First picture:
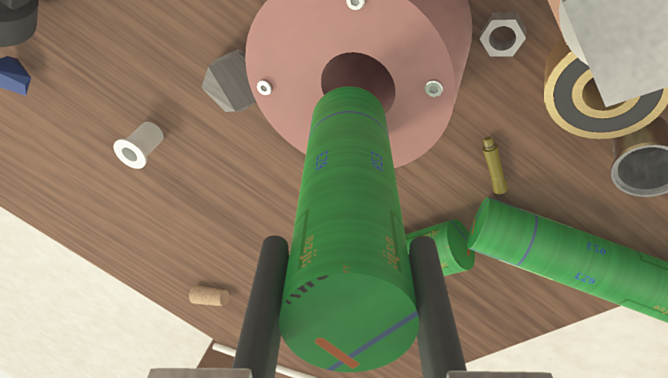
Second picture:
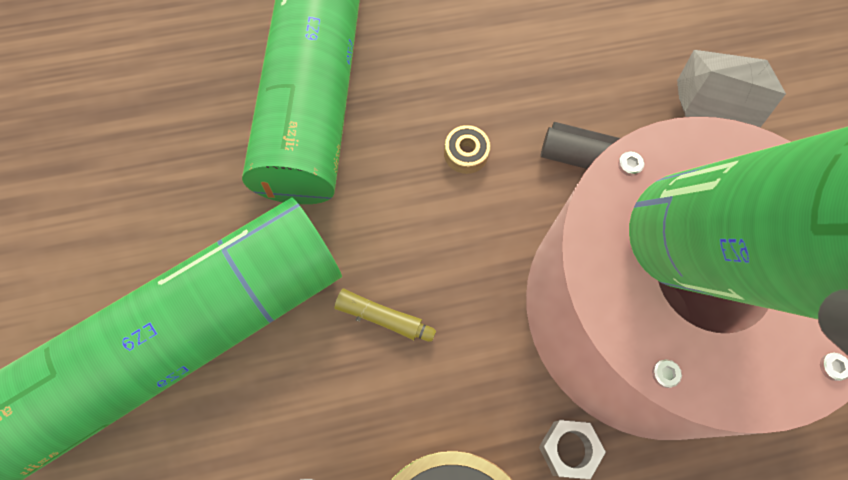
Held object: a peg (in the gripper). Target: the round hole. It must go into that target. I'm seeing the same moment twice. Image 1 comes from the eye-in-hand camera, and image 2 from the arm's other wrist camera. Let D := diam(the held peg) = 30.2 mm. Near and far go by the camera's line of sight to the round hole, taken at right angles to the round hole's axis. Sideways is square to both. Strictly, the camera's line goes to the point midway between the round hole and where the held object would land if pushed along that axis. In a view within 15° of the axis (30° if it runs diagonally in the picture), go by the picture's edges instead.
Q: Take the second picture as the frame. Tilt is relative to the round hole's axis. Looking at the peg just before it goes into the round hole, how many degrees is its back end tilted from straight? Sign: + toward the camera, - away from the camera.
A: +14°
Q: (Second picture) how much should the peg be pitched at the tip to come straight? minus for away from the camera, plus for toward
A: +14°
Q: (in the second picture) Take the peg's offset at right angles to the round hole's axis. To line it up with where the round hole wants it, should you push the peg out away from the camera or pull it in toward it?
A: Push out
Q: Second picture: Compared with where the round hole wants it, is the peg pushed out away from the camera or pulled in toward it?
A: Pulled in
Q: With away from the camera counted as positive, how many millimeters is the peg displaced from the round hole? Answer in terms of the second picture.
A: -1.0 mm
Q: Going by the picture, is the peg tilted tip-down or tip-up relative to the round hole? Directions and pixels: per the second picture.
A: tip-up
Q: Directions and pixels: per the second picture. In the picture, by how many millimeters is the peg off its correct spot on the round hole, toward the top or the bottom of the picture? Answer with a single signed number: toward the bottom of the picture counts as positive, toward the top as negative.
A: -13.0 mm
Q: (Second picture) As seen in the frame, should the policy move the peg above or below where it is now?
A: Below
